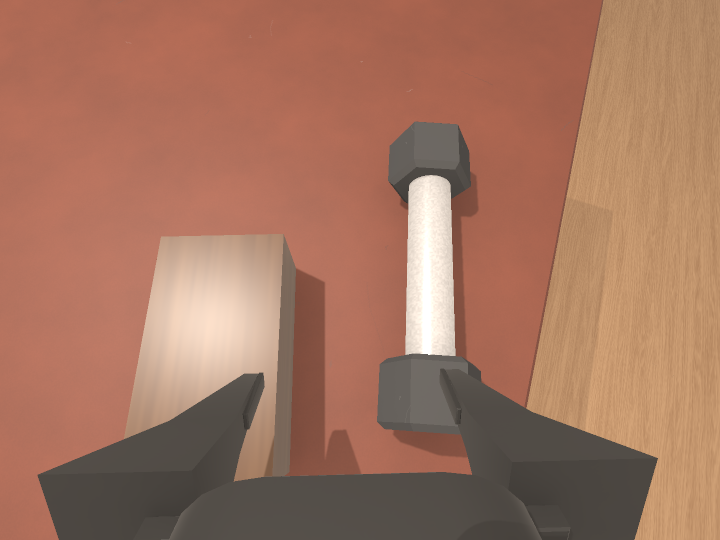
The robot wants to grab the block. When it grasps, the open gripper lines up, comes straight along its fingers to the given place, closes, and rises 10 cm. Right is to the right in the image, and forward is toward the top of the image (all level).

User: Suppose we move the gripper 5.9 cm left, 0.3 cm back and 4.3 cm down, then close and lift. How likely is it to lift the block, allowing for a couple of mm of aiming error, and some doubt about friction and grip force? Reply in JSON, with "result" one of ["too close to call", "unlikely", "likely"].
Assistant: {"result": "too close to call"}

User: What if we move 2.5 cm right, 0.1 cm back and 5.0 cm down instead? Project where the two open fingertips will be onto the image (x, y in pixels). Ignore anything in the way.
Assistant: [338, 394] and [468, 391]
